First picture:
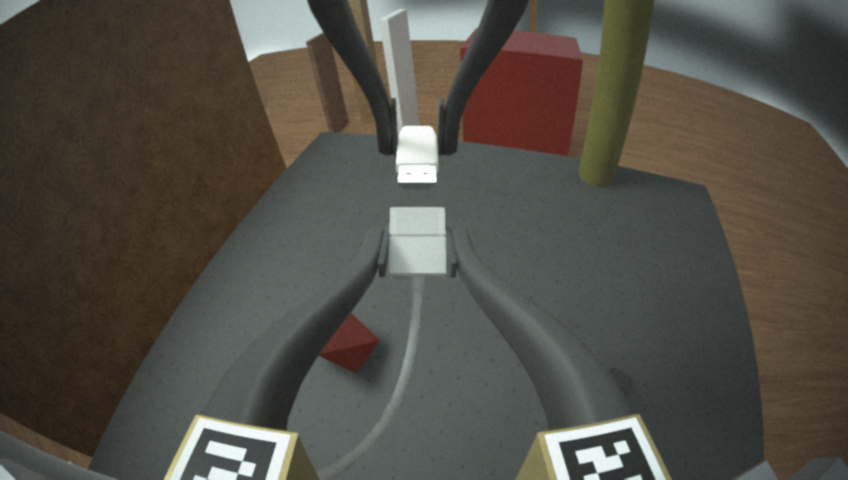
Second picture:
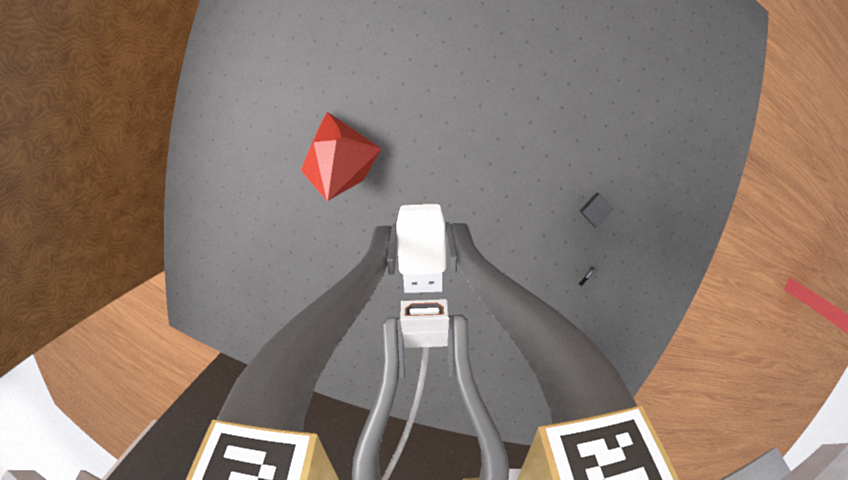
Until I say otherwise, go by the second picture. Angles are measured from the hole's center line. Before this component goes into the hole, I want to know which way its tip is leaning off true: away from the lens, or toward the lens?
Toward the lens

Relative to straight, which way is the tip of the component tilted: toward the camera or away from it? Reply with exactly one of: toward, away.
toward

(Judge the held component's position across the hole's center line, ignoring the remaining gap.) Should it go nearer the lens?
Yes

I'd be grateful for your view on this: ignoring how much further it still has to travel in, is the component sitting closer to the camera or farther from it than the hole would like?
farther
